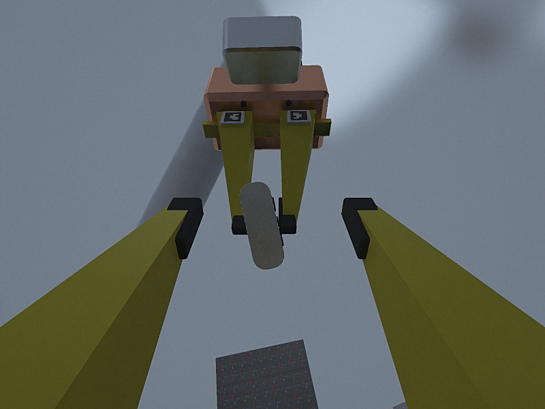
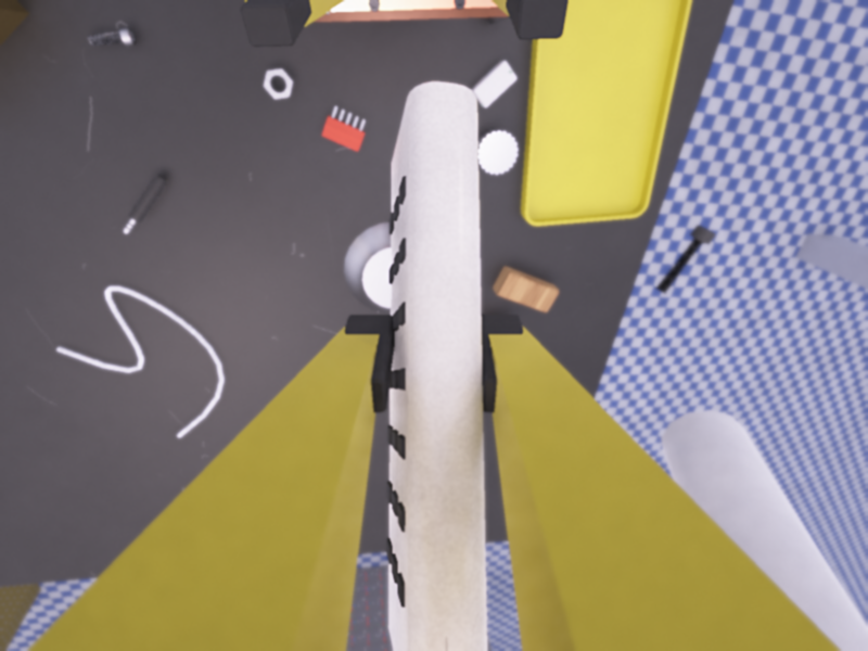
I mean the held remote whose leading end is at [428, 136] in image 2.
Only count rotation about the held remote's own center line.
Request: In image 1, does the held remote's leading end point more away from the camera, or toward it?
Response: Toward
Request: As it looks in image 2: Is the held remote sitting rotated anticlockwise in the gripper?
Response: No
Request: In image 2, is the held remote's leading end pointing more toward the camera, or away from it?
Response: Away
